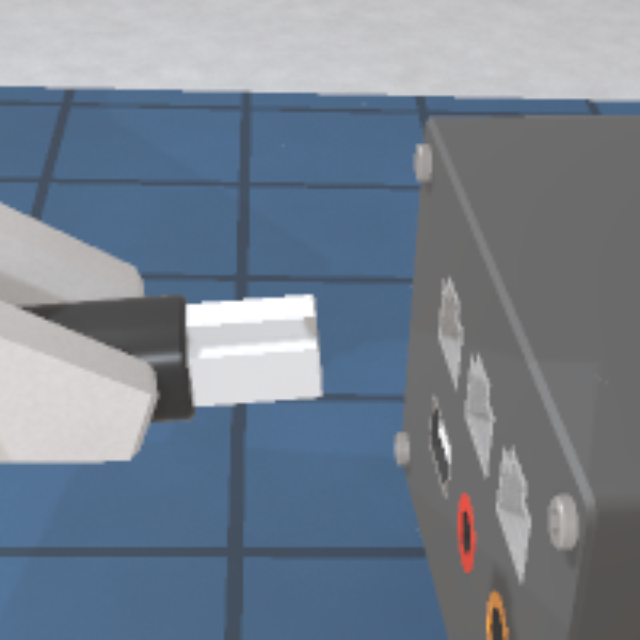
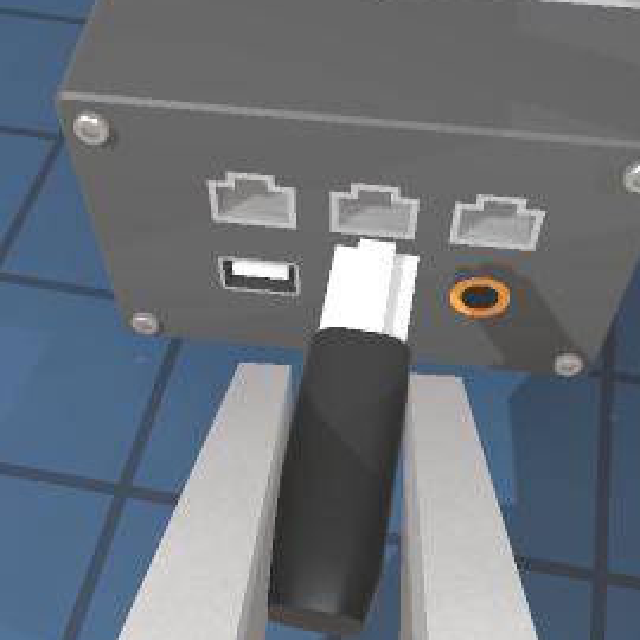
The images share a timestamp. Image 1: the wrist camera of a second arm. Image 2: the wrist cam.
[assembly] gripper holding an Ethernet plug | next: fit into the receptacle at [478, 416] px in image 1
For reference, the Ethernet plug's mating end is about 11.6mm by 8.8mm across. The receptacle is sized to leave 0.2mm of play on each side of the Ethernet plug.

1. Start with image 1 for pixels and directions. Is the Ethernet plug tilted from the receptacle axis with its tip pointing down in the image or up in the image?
Up
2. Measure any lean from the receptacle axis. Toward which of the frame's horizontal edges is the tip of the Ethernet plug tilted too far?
Toward the top edge
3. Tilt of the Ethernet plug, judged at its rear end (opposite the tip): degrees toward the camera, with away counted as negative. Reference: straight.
-5°
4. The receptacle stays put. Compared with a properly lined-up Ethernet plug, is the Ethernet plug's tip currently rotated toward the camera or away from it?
The tip is rotated 5° toward the camera.
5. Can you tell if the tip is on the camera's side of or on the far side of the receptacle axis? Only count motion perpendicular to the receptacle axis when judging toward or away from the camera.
Camera's side
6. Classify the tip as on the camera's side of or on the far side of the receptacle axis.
Camera's side
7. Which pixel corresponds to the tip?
(318, 346)
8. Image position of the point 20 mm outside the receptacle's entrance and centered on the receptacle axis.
(319, 422)
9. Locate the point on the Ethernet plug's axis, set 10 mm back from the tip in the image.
(233, 352)
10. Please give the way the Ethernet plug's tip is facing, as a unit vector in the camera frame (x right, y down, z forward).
[1.00, -0.08, 0.04]
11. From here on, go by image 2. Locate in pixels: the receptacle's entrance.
(373, 215)
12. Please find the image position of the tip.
(376, 263)
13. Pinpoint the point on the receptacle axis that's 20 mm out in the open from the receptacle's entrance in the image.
(361, 310)
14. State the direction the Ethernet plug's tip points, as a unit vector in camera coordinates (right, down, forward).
[0.16, -0.88, 0.45]
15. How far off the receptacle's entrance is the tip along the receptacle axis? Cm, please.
2.1 cm
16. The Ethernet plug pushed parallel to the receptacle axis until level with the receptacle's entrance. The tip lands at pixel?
(388, 162)
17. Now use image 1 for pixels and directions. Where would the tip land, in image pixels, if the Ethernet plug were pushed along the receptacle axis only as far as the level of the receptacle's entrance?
(490, 341)
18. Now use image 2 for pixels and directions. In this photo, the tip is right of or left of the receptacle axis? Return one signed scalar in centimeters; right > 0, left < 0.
0.1
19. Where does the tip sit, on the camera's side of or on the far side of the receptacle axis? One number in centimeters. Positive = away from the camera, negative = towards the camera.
-1.2
